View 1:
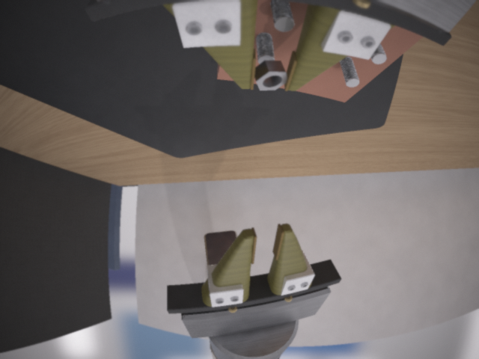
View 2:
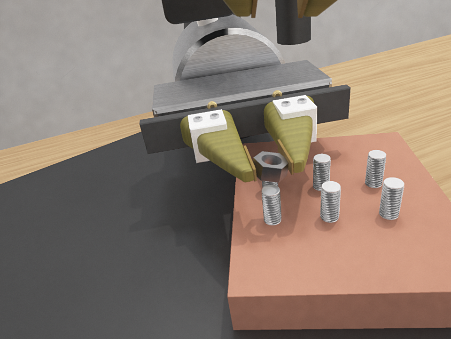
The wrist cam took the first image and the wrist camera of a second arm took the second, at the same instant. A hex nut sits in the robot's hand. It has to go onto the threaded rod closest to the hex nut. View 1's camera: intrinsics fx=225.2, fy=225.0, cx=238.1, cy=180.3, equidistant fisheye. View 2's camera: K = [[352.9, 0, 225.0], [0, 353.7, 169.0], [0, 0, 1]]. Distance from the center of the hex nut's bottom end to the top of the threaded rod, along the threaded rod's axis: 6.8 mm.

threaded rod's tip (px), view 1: (266, 61)
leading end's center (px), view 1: (268, 69)
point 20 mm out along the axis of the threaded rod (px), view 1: (269, 96)
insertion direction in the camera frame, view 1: [0.00, -0.98, 0.21]
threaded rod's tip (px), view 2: (270, 189)
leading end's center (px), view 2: (269, 173)
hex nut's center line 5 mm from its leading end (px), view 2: (270, 163)
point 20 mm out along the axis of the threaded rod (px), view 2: (268, 148)
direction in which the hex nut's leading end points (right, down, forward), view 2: [-0.10, 0.85, 0.51]
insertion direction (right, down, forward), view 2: [0.12, 0.84, 0.53]
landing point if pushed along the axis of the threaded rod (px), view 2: (269, 187)
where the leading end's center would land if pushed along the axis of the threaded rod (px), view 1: (266, 58)
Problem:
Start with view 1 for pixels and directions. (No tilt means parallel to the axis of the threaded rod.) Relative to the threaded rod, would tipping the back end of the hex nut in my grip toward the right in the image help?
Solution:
No
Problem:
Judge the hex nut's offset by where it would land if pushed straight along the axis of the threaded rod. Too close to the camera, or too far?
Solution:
Too close.
